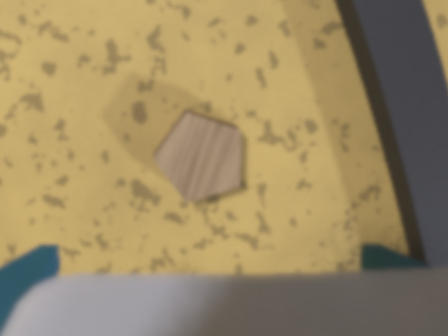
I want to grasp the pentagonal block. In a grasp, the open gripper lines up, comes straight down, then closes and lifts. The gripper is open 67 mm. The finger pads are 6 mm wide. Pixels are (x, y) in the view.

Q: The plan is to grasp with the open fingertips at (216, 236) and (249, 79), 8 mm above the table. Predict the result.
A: It's held firmly, and lifts cleanly.
